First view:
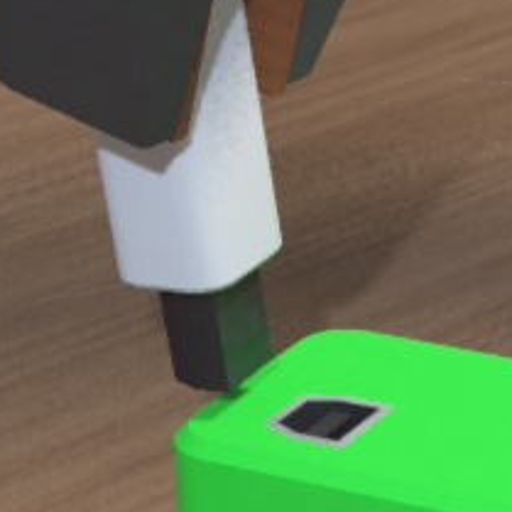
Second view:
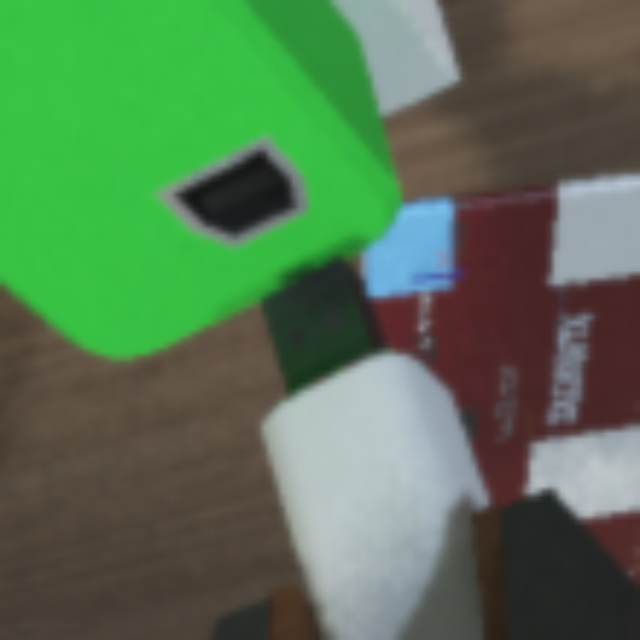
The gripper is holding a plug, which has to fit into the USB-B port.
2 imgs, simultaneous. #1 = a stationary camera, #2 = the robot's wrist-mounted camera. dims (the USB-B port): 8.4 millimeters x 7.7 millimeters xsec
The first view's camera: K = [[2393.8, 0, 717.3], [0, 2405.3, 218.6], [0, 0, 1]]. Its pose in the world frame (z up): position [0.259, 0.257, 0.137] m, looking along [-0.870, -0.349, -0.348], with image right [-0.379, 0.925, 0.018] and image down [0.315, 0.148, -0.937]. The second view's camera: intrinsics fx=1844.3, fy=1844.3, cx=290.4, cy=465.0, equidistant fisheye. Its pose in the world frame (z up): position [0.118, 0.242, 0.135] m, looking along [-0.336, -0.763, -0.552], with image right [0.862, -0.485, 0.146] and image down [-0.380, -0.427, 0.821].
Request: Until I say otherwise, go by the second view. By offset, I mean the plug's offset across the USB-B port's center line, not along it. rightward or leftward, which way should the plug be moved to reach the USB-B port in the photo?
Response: leftward

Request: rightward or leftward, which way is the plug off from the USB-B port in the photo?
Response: rightward

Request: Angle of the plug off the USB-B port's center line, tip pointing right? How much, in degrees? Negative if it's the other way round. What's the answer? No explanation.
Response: -5

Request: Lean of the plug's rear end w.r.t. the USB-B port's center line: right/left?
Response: right

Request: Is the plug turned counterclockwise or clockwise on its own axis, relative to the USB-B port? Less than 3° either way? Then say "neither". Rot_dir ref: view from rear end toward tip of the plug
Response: neither

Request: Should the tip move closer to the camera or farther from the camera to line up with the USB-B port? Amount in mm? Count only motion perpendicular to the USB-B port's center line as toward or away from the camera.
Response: 10.7 mm closer

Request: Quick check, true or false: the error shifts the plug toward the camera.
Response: False

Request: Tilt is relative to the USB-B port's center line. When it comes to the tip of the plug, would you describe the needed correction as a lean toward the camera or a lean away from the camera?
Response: Away

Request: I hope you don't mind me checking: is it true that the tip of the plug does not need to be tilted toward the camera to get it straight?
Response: Yes
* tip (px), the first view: [221, 373]
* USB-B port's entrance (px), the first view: [326, 418]
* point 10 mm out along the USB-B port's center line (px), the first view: [322, 324]
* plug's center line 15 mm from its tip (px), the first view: [197, 235]
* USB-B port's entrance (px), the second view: [241, 197]
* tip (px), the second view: [319, 294]
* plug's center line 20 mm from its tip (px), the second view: [383, 492]
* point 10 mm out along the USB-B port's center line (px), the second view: [258, 292]
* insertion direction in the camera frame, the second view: [-0.15, -0.82, 0.55]
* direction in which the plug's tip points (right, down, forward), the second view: [-0.24, -0.82, 0.51]
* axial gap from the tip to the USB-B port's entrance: 2.7 mm
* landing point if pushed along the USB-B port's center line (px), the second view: [314, 269]
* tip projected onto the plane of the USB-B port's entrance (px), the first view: [223, 398]
